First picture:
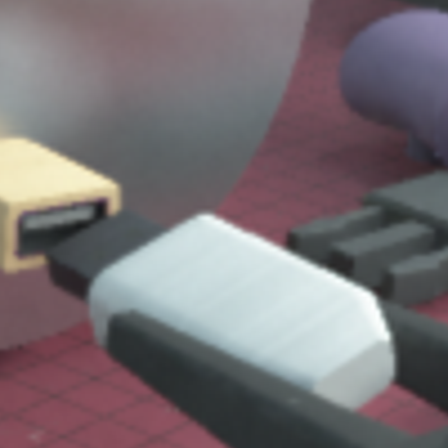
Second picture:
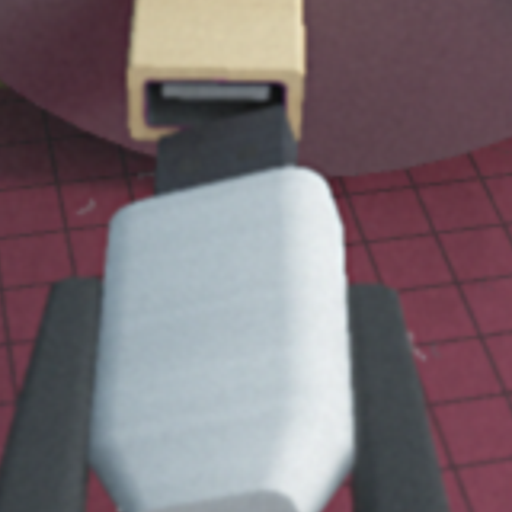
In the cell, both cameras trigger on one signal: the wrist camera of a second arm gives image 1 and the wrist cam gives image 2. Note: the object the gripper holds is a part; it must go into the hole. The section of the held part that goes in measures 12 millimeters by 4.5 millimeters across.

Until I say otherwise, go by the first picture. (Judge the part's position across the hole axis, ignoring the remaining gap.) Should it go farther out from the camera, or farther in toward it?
Farther in toward the camera, 2 mm.

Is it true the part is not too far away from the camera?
No

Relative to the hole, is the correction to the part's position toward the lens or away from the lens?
Toward the lens

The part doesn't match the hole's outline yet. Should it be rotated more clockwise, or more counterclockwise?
It should be rotated more clockwise.

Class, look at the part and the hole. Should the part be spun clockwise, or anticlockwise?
clockwise

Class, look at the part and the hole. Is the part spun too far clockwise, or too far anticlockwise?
anticlockwise

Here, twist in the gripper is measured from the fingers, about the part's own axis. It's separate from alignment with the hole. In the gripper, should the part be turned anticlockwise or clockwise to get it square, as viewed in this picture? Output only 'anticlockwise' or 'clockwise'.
clockwise

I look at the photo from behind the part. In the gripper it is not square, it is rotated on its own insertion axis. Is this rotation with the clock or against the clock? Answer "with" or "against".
against

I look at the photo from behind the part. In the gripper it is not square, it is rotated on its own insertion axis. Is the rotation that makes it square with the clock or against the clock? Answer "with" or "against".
with
